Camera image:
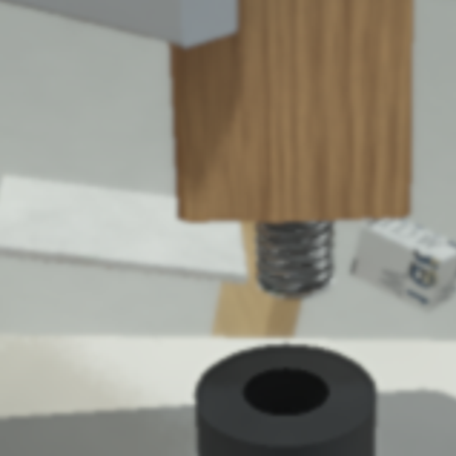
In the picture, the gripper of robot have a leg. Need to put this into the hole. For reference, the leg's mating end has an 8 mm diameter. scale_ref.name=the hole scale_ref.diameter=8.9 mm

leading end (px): [295, 282]
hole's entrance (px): [286, 391]
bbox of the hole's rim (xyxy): [242, 367, 329, 416]
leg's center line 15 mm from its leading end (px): [292, 138]
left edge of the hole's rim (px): [242, 391]
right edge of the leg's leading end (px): [334, 282]
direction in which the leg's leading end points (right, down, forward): [0.01, 0.89, 0.45]
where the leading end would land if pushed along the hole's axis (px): [295, 384]
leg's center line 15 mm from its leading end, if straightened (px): [295, 140]

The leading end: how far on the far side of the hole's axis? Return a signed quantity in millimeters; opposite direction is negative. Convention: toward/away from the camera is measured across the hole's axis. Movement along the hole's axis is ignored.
1

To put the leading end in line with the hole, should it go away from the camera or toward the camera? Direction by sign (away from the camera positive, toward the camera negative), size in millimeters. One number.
-1

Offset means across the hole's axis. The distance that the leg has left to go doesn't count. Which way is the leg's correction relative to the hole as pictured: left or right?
Left

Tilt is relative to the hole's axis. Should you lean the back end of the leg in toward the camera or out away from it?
toward

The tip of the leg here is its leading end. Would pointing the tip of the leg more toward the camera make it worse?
Yes
